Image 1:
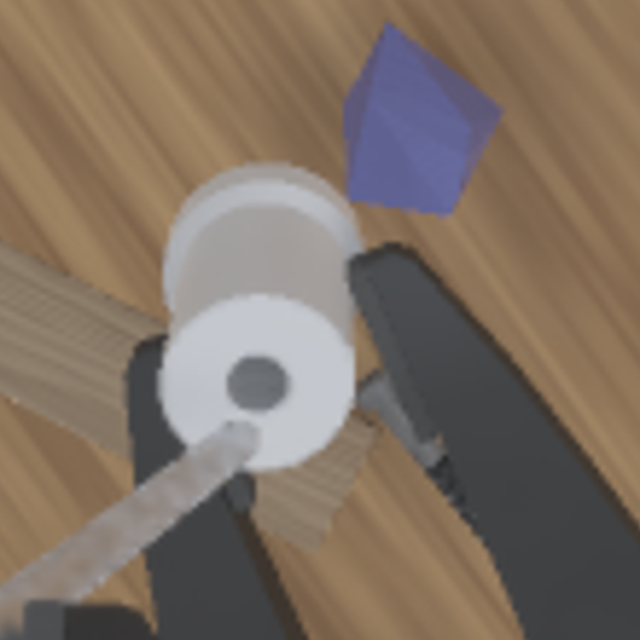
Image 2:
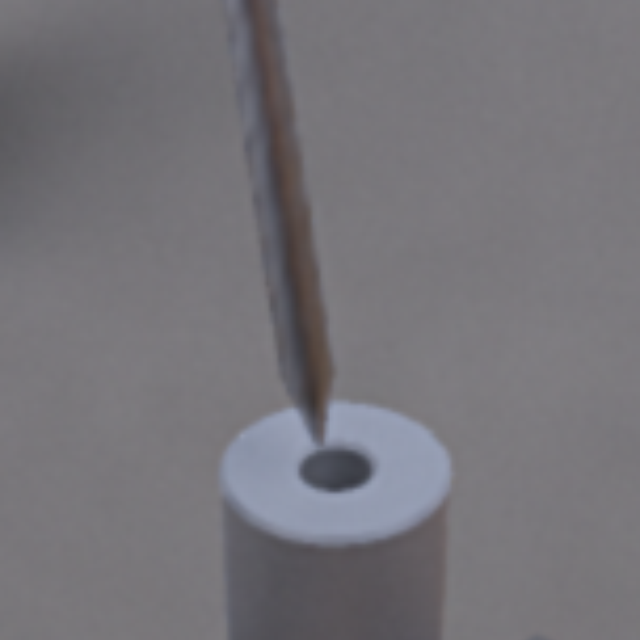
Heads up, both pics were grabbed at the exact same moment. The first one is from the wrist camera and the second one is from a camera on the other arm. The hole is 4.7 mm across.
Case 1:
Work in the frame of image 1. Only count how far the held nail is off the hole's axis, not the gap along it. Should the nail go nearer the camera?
Yes
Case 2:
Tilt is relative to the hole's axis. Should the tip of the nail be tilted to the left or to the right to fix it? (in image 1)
The tip should be tilted to the left.
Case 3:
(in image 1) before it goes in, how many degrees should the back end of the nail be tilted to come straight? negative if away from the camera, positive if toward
-10°
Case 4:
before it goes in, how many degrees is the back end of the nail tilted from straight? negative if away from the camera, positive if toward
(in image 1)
+10°
